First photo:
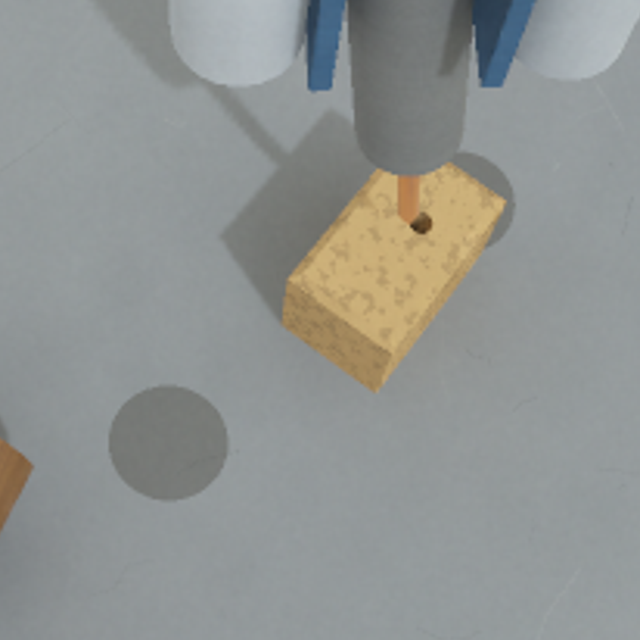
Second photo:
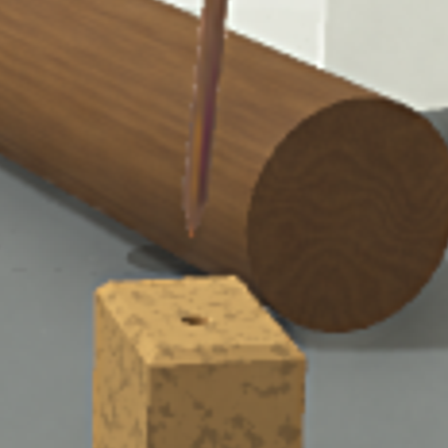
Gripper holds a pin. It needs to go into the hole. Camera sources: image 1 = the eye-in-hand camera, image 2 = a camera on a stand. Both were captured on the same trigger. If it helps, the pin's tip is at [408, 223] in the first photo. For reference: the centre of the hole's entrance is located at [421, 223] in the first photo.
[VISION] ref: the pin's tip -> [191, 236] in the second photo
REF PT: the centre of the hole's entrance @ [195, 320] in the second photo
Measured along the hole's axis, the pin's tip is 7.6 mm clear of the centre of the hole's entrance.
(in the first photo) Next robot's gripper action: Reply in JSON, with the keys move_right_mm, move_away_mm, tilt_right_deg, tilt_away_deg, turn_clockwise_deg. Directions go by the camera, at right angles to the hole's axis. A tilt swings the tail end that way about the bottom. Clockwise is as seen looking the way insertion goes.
{"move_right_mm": 1.5, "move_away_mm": 3.7, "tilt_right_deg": 6, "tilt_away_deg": 3, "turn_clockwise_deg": 0}
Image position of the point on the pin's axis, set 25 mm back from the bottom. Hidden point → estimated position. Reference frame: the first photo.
[409, 135]
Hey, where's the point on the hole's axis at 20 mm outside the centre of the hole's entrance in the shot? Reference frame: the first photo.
[444, 157]
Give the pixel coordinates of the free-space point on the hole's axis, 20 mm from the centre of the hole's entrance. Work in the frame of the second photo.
[201, 123]
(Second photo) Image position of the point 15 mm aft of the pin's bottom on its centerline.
[206, 86]
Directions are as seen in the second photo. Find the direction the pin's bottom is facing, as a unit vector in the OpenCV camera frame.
[-0.09, 0.94, 0.33]
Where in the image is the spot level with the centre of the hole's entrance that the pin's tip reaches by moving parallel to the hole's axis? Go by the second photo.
[189, 308]
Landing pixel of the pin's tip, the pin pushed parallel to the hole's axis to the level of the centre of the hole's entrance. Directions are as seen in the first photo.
[400, 245]
